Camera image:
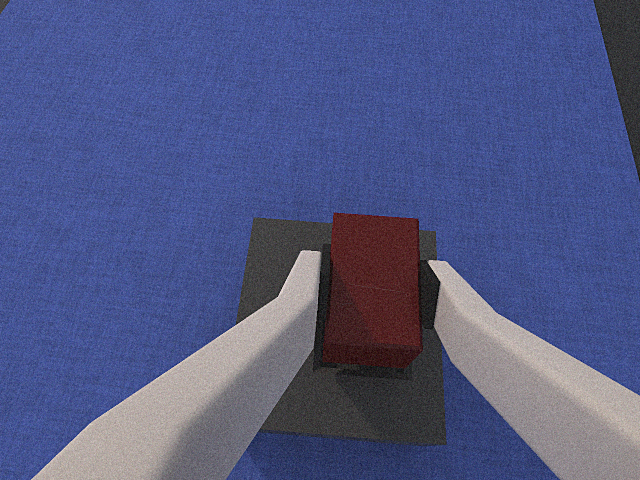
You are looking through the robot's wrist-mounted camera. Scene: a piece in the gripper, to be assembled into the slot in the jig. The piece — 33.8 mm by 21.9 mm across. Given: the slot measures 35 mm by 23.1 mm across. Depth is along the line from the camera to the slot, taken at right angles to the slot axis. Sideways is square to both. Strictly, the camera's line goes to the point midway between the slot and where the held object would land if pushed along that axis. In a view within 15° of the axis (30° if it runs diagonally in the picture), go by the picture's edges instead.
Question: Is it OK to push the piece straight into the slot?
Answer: Yes. It's lined up and straight, so guide it straight in.
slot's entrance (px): (364, 307)
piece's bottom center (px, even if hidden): (365, 304)
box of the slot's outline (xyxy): [319, 249, 405, 372]
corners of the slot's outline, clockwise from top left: (328, 249), (403, 255), (405, 372), (319, 365)
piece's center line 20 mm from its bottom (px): (373, 278)
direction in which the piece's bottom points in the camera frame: [-0.01, 0.45, 0.89]
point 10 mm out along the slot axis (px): (368, 295)
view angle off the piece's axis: 20 degrees
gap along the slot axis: 1.9 mm
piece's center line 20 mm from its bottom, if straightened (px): (374, 279)
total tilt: 1 degree
